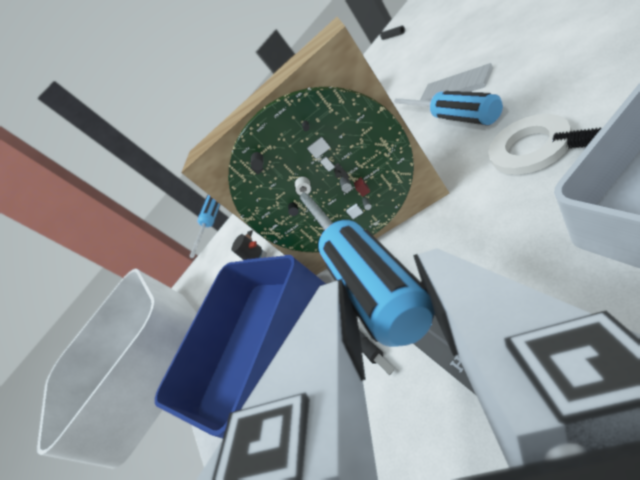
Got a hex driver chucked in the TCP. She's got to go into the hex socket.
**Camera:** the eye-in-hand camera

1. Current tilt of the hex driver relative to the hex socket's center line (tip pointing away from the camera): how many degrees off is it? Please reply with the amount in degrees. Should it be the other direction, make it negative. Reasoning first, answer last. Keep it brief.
Tip at (303, 195)
50 mm back along its center line: (334, 233)
If it were straight, that would be at (311, 259)
The difference has a component of 18.4 px toward the camera
At about 1.71 px/mm, that's 18.4 / 1.71 = 10.8 mm
Its back end leans asin(10.8 / 50) = 12° that way, so its tip points away from the camera
So: +12
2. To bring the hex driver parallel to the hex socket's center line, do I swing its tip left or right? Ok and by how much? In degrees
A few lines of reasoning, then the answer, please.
Tip at (303, 195)
50 mm back along its center line: (334, 233)
If it were straight, that would be at (311, 259)
The difference has a component of 25.7 px right
At about 2.31 px/mm, that's 25.7 / 2.31 = 11.1 mm
Its back end leans asin(11.1 / 50) = 13° that way, so its tip points left
So: 13° right
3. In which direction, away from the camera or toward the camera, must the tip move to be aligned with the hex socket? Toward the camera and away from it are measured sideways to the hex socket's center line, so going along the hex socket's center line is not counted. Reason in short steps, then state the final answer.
Tip at (303, 195), hex socket at (303, 189)
Gap along the axis ≈ 11.0 mm
Pushed straight in, it lands at (302, 185)
Its miss has a component of 4.2 px toward the camera
Scale that way ≈ 1.49 px/mm
Offset = 4.2 / 1.49 = 2.8 mm
So: Away
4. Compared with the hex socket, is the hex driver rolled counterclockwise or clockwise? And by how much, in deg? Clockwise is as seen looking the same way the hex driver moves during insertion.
Can't tell exactly from this view: somewhere between 37° clockwise and 2° clockwise. I'd look again from closer, or from another side.
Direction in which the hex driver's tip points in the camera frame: [-0.30, -0.43, 0.85]
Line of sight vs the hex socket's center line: 33°
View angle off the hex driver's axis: 24°
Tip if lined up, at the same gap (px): (304, 200)
